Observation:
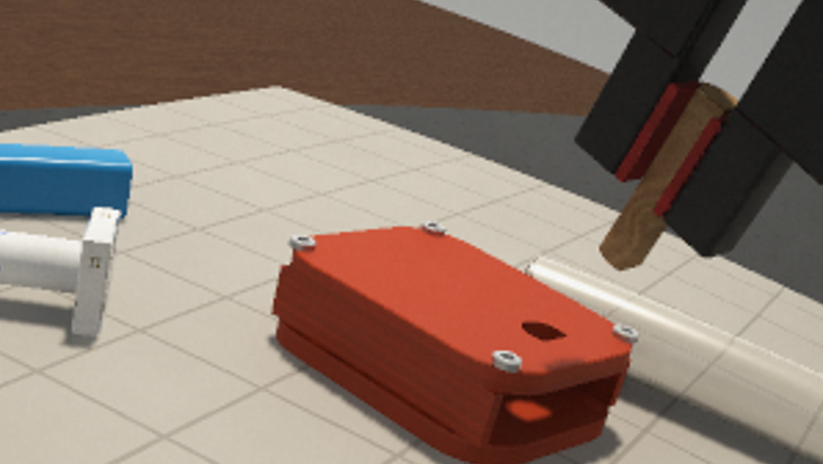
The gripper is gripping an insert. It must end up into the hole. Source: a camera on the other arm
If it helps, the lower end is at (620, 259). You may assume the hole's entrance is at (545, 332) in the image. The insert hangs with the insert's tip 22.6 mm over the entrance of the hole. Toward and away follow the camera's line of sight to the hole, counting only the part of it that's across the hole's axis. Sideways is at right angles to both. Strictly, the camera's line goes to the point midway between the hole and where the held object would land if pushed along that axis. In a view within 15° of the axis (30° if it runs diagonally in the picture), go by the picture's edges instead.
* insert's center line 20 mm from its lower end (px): (667, 187)
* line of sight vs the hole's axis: 70°
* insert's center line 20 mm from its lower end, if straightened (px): (648, 171)
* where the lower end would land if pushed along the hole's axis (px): (589, 354)
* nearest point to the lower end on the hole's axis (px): (574, 238)
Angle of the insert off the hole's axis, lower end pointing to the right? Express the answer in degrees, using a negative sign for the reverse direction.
-13
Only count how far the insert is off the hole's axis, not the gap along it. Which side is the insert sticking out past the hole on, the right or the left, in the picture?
right
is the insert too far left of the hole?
no
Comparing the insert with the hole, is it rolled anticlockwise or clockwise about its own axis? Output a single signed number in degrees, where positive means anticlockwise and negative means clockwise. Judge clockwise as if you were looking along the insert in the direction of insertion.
+2
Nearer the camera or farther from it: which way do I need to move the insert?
Farther from it.
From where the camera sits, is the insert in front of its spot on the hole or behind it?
in front
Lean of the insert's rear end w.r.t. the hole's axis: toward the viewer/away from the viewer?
toward
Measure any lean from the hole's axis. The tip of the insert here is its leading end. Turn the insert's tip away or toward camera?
toward
